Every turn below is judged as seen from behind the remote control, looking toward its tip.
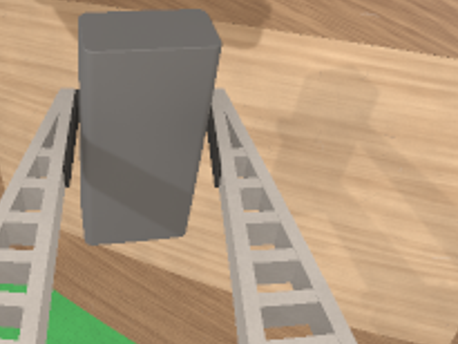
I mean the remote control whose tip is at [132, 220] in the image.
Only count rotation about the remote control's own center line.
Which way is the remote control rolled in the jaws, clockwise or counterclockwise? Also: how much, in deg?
Counterclockwise, 9°
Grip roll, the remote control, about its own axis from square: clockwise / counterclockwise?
Counterclockwise
